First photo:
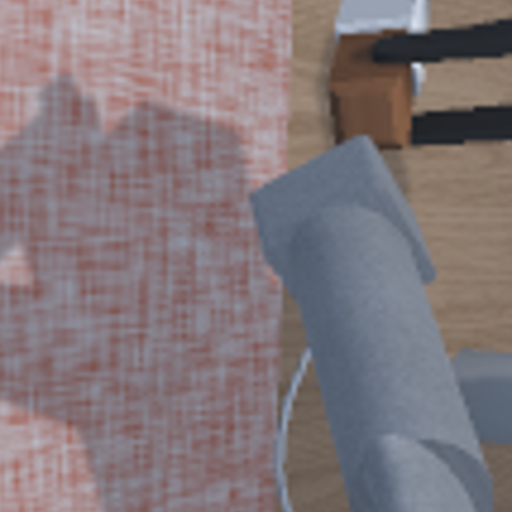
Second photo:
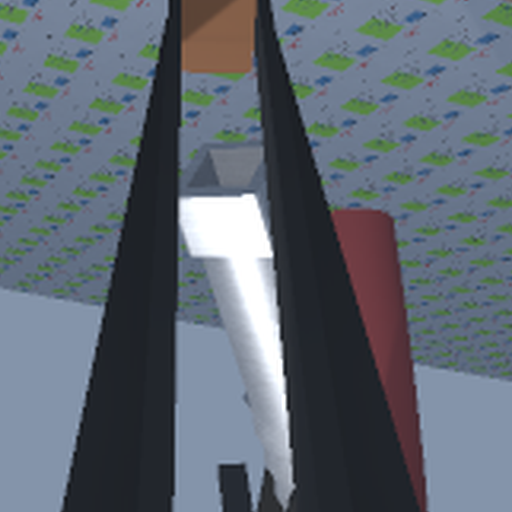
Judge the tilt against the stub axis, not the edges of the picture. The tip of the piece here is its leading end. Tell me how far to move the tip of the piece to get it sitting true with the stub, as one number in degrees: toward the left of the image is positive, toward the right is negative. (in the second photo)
-18°

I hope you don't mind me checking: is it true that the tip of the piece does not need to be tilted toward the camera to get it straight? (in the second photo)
No

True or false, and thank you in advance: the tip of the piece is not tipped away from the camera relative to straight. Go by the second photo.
False

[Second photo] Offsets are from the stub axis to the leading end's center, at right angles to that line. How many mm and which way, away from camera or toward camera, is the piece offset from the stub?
3.7 mm away from the camera.

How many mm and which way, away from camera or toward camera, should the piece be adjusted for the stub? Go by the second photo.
3.7 mm toward the camera.

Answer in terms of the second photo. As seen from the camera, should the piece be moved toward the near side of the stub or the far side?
near

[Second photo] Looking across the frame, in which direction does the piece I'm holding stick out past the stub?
To the right.

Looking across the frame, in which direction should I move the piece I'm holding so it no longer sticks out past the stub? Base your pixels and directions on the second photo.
To the left.
